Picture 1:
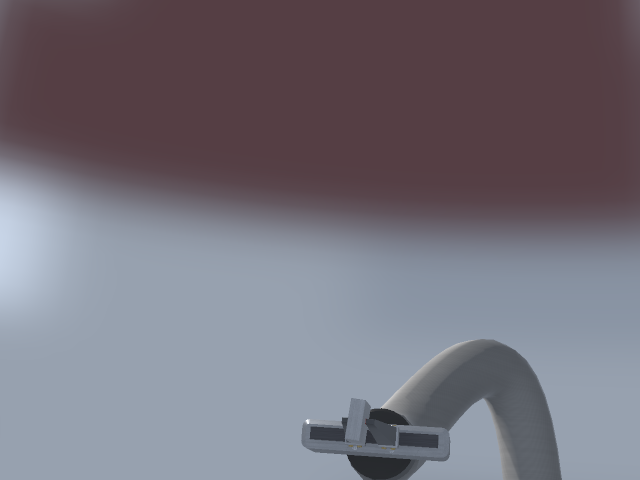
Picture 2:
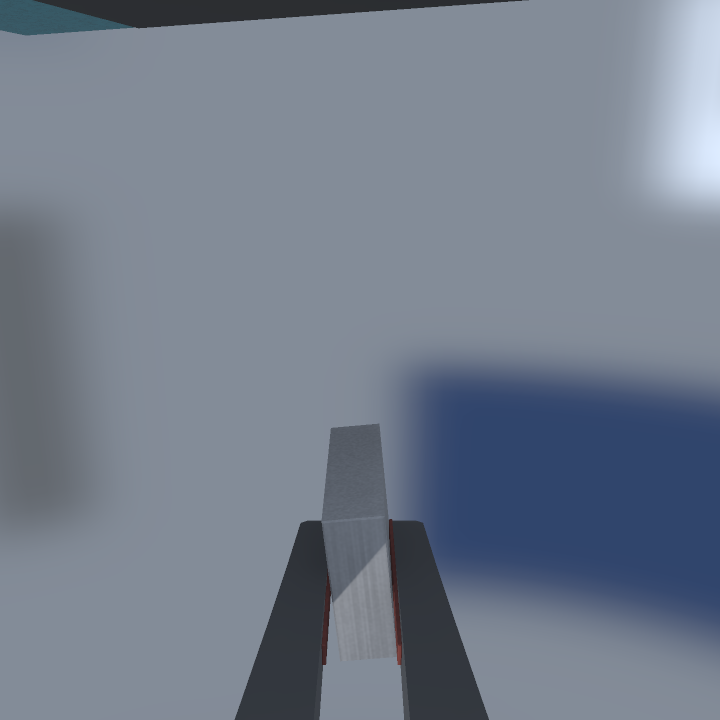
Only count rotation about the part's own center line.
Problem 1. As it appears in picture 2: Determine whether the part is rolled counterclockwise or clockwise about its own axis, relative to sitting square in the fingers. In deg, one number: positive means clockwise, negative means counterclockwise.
-6
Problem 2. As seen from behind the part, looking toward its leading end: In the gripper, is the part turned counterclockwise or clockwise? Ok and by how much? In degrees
counterclockwise, 6°
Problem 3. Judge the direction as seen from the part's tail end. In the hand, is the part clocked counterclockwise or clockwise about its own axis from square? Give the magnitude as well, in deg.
counterclockwise, 6°
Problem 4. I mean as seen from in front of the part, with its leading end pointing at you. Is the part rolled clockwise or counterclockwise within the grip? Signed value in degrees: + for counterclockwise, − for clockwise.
-6
